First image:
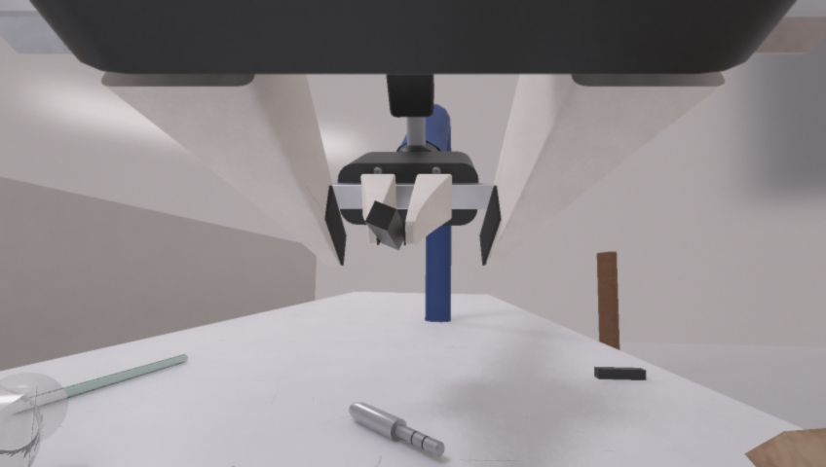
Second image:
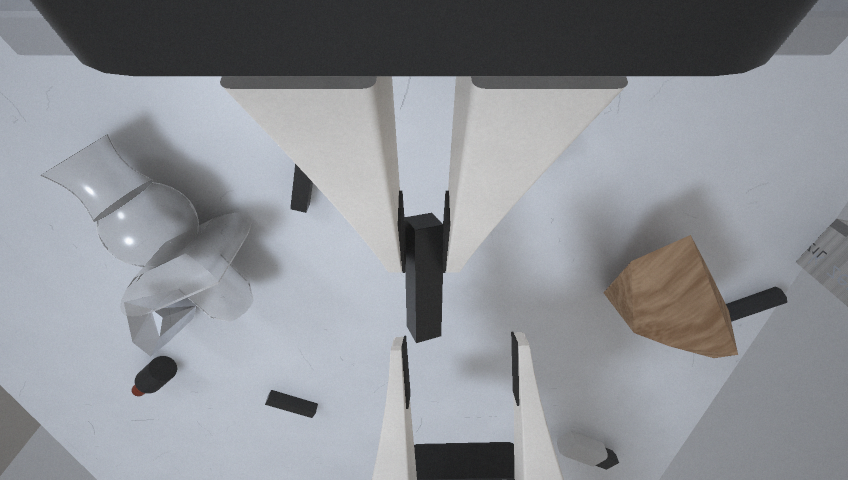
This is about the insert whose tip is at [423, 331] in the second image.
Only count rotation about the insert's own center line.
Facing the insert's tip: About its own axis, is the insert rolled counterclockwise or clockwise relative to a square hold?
clockwise
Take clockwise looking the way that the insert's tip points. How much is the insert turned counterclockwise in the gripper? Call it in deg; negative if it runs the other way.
22
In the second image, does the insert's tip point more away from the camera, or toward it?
away
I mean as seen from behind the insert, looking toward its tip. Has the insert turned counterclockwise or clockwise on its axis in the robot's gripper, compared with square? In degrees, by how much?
22° counterclockwise
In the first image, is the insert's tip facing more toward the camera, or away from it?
toward
